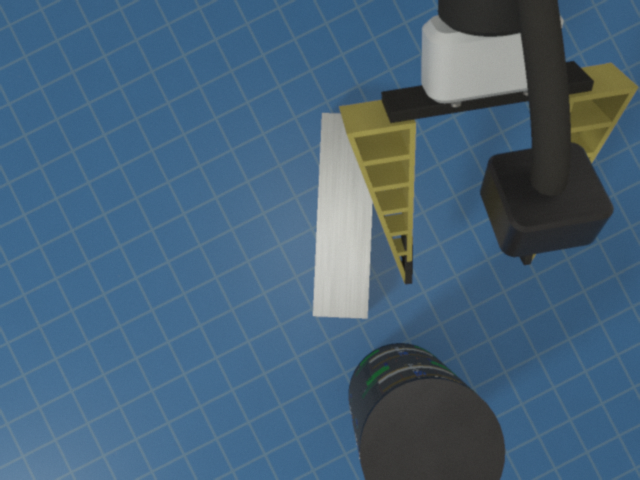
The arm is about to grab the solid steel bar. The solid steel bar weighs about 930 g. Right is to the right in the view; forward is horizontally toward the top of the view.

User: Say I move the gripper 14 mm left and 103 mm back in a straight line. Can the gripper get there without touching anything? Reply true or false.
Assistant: false
